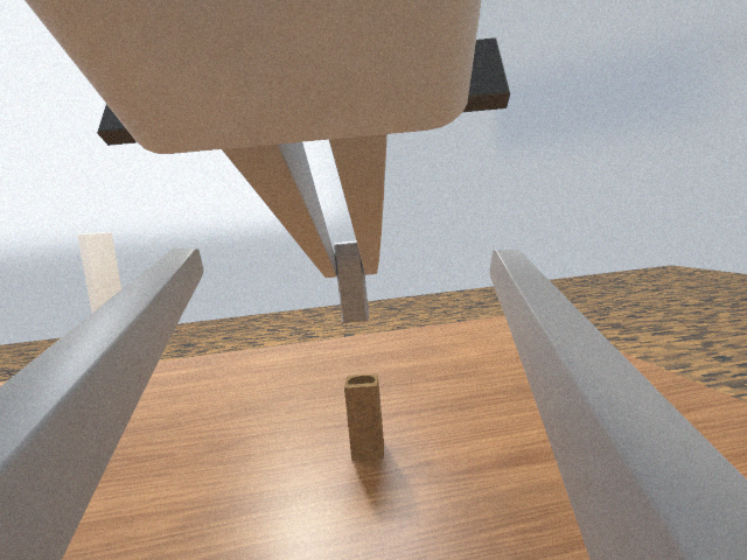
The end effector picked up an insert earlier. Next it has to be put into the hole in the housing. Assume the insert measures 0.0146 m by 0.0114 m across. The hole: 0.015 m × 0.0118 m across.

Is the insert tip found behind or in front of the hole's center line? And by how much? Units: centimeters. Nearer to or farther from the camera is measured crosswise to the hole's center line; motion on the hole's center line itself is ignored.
Behind, 0.02 cm
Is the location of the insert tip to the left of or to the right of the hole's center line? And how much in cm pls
0.00 cm
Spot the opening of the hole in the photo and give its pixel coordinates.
x=361, y=380
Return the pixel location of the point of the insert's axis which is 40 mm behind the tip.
x=347, y=245
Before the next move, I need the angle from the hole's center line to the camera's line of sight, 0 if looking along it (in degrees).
69°
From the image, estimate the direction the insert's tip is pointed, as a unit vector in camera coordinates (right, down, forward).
[0.10, 0.98, 0.15]
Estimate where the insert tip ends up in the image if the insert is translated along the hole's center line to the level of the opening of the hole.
x=361, y=380
